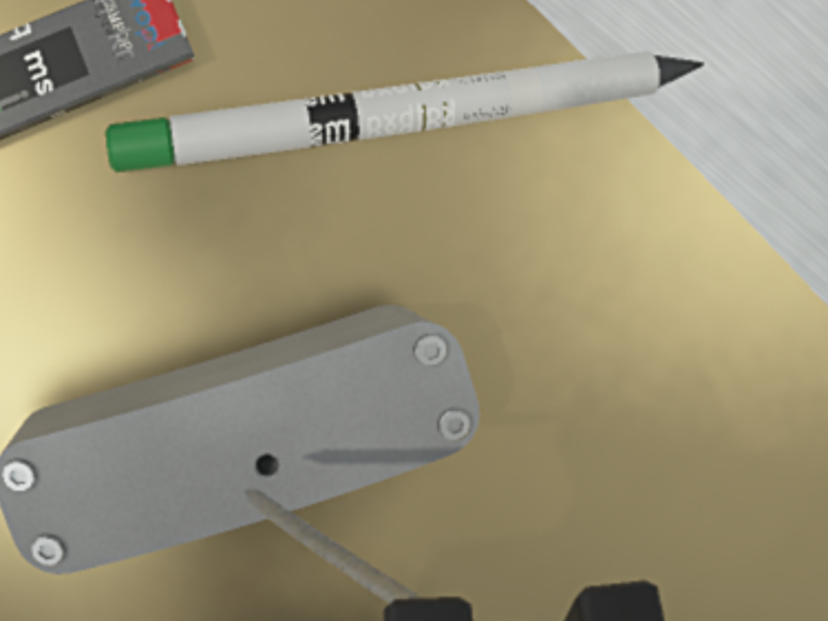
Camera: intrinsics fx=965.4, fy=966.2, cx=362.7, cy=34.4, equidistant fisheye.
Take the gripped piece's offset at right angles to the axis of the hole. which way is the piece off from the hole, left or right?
left

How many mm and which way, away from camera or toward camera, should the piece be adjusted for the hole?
3.1 mm away from the camera.

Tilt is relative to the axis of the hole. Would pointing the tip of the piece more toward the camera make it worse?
Yes

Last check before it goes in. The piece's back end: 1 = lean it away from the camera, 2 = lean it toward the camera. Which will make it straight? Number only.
2

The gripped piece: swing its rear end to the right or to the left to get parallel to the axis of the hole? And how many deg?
Left, 18°

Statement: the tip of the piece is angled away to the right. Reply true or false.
false
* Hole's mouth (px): (267, 466)
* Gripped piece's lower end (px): (245, 490)
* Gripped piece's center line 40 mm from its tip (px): (380, 584)
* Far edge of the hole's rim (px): (270, 476)
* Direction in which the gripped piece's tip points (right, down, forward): [-0.49, 0.14, 0.86]
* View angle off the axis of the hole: 17°
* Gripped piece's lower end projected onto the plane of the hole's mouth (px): (238, 455)
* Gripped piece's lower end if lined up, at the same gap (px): (278, 502)
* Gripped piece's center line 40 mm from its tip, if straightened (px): (267, 595)
